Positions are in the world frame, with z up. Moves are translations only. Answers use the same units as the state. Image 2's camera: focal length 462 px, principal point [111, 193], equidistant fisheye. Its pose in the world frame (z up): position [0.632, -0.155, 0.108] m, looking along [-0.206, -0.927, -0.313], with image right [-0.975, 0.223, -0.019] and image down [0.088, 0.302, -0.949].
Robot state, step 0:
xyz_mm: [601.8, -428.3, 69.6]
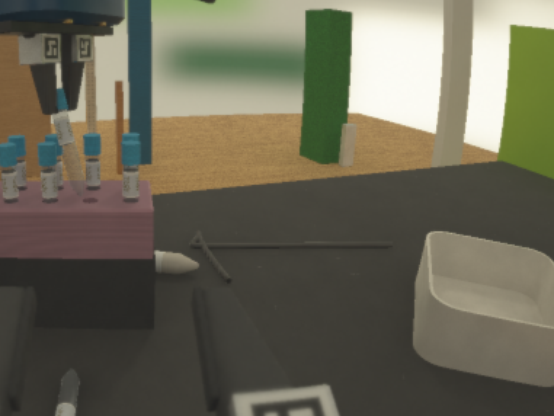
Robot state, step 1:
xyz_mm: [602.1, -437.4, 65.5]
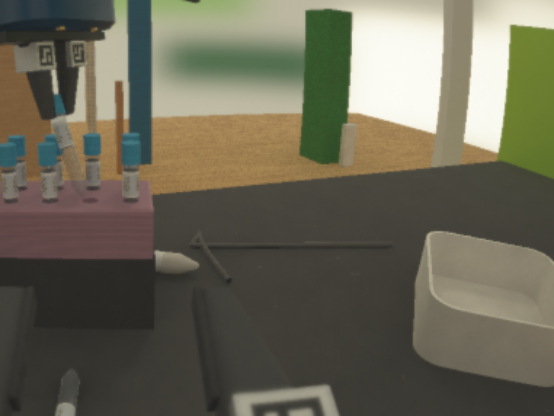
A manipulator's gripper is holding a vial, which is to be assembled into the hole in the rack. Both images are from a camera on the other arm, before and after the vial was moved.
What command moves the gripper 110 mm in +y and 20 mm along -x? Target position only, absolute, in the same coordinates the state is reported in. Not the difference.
[582.1, -327.4, 65.5]
